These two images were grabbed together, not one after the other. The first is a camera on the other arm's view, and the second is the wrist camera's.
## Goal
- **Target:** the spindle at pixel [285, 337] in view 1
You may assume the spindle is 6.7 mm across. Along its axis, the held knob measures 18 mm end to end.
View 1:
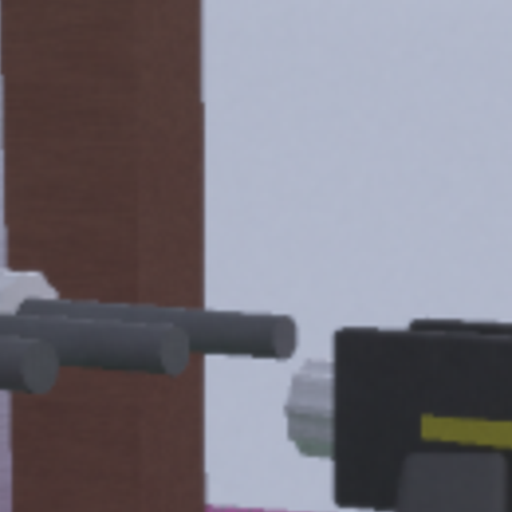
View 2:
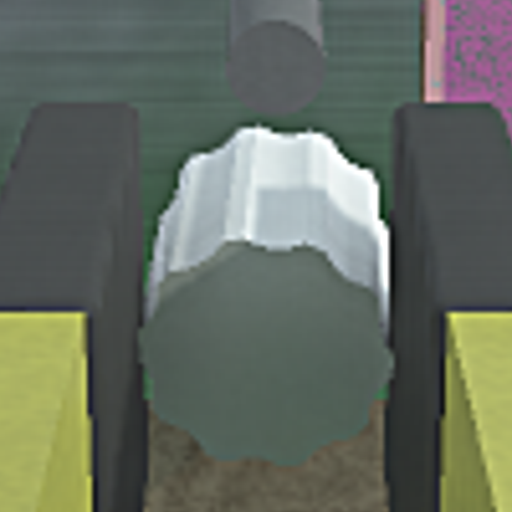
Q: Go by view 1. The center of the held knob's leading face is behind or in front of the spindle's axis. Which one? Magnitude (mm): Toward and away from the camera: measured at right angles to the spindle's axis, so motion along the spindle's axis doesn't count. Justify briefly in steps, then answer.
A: View 1: leading end at [313, 405], spindle at [285, 337]
View 2: leading end at [275, 232], spindle at [275, 68]
Let g be the gap along the axis, d the offset away from view 1's camera, and s the offset downward in view 1
s ≈ 9.8 mm
In view 1 it looks 4.8 mm out along the axis: 0.84 g + 0.54 d - 0.01 s = 4.8
In view 2 it looks -0.2 mm across the axis (right is positive): 0.99 d - 0.14 s = -0.2
Solving: g = 5.1 mm, d = 1.2 mm
=> Behind, 1.2 mm
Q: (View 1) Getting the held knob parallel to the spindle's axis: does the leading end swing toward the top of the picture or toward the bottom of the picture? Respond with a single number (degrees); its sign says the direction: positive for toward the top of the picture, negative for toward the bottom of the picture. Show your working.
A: Leading end at [313, 405]
10 mm back along its center line: [370, 413]
If it were straight, that would be at [371, 411]
The difference has a component of 2.6 px toward the bottom of the picture
At about 6.8 px/mm, that's 2.6 / 6.8 = 0.4 mm
Its back end leans asin(0.4 / 10) = 2° that way, so its leading end points toward the top of the picture
=> -2
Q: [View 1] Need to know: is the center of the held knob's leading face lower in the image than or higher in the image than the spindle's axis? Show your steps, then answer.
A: Leading end at [313, 405], spindle at [285, 337]
Gap along the axis ≈ 5.0 mm
Pushed straight on, it lands at [285, 403]
Its miss has a component of 65.5 px toward the bottom of the picture
Scale that way ≈ 6.67 px/mm
Offset = 65.5 / 6.67 = 9.8 mm
=> Lower
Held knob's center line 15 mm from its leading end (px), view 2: [266, 333]
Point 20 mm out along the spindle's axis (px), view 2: [277, 170]
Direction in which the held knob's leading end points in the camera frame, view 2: [0.04, -0.39, 0.92]
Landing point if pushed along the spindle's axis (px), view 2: [275, 205]
